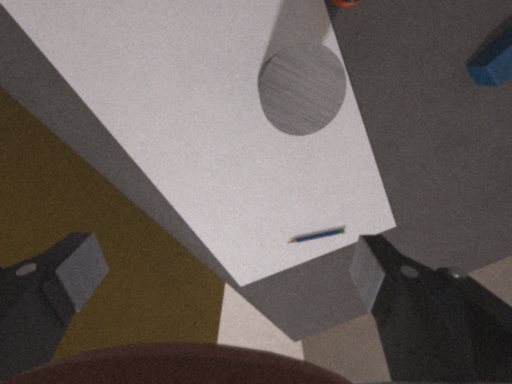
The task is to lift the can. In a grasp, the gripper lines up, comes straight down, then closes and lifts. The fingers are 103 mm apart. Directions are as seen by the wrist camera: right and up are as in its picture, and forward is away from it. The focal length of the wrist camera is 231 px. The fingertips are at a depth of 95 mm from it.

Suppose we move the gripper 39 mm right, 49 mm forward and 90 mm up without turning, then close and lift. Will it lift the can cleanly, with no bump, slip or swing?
Yes

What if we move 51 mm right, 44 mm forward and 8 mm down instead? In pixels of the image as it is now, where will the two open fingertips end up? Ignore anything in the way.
(236, 245) and (407, 246)

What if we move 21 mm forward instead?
(129, 241) and (336, 242)

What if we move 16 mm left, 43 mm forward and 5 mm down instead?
(123, 241) and (295, 242)

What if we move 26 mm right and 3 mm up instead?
(166, 244) and (417, 245)

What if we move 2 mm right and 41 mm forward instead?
(152, 234) and (327, 235)

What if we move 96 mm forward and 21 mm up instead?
(179, 196) and (304, 197)

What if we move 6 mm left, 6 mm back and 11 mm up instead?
(75, 228) and (344, 230)
